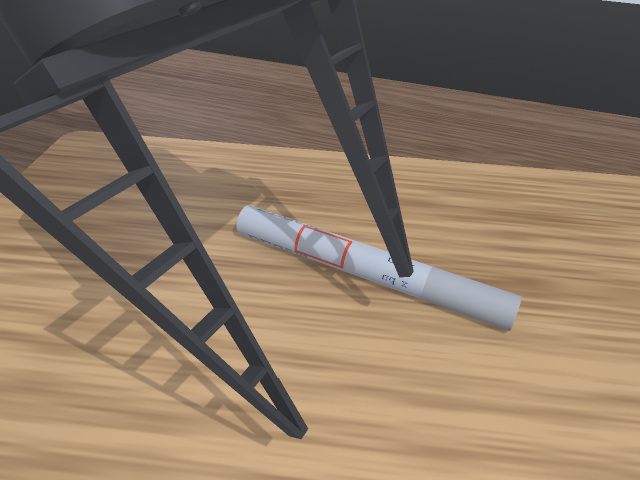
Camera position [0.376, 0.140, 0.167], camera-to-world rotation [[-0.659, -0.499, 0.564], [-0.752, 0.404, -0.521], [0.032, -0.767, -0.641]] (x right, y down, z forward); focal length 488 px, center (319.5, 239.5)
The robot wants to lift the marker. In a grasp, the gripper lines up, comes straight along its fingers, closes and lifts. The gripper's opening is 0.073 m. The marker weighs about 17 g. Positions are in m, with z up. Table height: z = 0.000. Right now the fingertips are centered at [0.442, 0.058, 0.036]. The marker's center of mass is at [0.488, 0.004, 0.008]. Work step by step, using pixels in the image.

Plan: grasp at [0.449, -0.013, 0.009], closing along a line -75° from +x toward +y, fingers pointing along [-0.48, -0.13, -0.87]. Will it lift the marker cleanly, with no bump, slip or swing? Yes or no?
Open fingertips: [420, 341] and [482, 247]
Their height above the table: 0.009 m
Way in: clear.
The fingers overlap it by 0.009 m from their tips.
Width at the pads: 0.015 m
Once gripped, the pads press on it about 15° from head-on.
Weight: about 17 g
Center of mass: [368, 262]
The pads can hold that.
Answer: Yes
